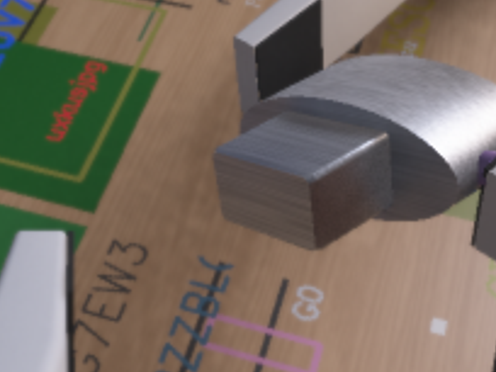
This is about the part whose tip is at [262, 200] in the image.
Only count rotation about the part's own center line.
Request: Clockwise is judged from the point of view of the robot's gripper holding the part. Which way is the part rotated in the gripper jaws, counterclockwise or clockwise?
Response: clockwise
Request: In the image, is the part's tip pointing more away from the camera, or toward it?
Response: toward
